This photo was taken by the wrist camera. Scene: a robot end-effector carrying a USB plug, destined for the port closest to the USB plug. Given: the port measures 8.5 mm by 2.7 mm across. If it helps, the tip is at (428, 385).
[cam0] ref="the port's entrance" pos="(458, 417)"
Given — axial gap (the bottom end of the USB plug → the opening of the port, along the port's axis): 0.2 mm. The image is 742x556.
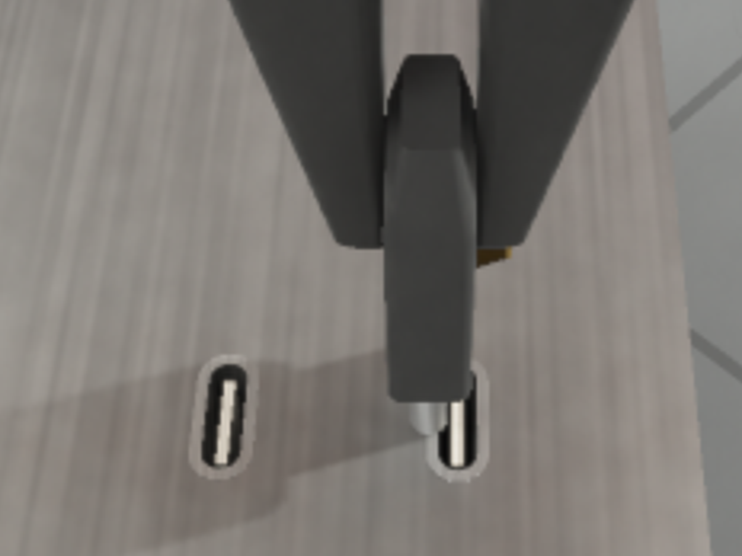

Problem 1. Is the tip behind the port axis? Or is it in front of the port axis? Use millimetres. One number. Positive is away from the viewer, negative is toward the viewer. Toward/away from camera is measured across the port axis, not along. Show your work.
Tip at (428, 385), port at (458, 417)
Gap along the axis ≈ 0.2 mm
Pushed straight in, it lands at (428, 386)
Its miss has a component of 30.4 px away from the viewer
Scale that way ≈ 12.16 px/mm
Offset = 30.4 / 12.16 = 2.5 mm
Final answer: 2.5
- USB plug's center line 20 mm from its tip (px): (430, 212)
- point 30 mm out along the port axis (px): (466, 141)
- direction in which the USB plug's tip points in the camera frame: [-0.04, 0.66, 0.75]
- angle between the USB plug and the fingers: 7°
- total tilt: 0°
